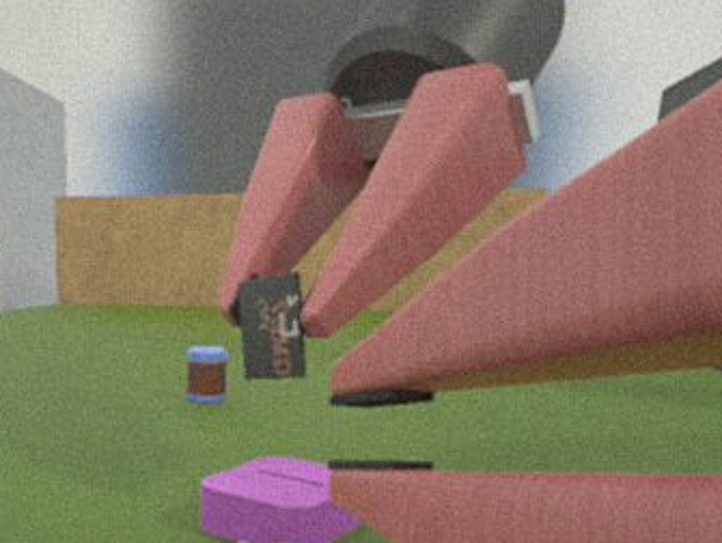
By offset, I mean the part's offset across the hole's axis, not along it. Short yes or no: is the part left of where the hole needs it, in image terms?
Yes

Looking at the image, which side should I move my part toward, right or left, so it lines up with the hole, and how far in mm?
Right, 7 mm

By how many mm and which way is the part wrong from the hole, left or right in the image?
7 mm left

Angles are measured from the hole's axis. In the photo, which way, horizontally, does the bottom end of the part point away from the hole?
Right

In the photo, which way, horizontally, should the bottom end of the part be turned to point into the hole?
Left

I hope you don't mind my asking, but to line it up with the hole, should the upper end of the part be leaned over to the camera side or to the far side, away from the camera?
Camera side
